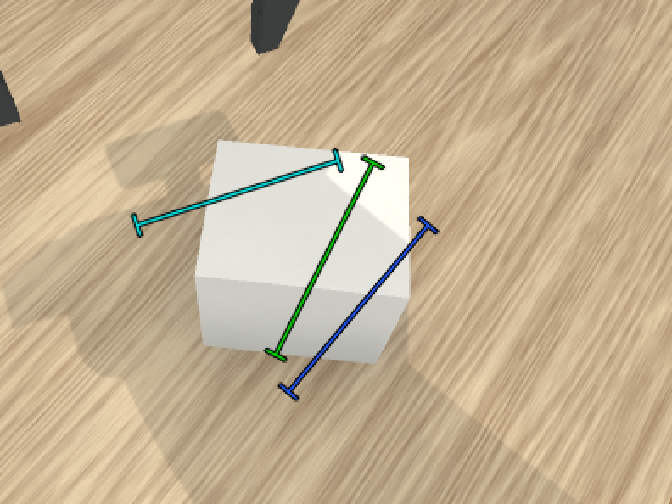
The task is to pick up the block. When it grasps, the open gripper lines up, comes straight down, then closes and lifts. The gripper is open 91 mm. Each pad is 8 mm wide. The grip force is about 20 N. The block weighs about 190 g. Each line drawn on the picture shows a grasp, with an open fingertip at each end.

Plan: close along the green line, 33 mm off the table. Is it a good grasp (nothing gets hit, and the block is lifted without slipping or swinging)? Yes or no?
Yes
